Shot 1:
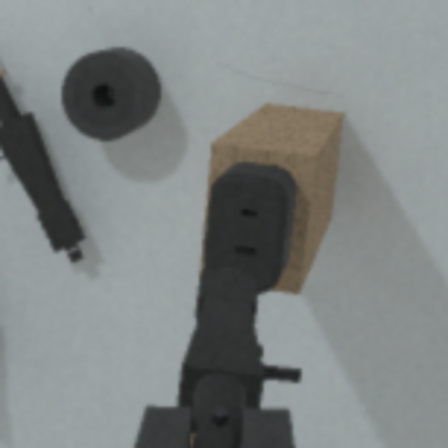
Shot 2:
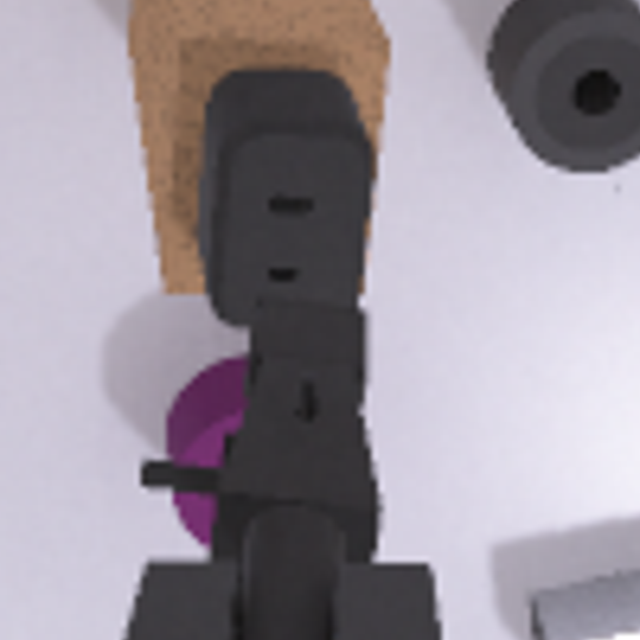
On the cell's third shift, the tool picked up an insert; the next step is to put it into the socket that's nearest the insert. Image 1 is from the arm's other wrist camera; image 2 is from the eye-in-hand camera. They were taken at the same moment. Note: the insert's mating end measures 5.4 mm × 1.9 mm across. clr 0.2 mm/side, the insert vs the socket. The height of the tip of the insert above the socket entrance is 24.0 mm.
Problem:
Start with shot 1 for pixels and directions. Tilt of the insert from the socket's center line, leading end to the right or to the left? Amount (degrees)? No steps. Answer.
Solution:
9.2° left
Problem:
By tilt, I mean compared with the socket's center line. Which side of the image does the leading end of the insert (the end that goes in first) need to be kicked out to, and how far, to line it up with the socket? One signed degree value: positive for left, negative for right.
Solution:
-9.2°
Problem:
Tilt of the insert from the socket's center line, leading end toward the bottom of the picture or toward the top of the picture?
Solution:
Up
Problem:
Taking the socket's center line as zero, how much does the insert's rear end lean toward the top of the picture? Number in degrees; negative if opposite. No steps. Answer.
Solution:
-6.5
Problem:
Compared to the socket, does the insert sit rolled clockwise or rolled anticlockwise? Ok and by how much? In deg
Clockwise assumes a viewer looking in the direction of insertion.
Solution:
Hard to tell from this view: probably between 23.0° clockwise and 10.0° anticlockwise. I'd look again from closer, or from another side.
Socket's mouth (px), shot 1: (245, 251)
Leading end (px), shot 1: (229, 272)
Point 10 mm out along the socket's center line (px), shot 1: (237, 261)
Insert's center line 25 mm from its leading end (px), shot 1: (225, 319)
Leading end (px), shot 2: (311, 306)
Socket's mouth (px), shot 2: (289, 205)
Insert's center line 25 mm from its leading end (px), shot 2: (304, 398)
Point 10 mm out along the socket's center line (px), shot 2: (299, 241)
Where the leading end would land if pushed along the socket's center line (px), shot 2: (285, 213)
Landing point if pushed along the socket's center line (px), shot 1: (247, 246)
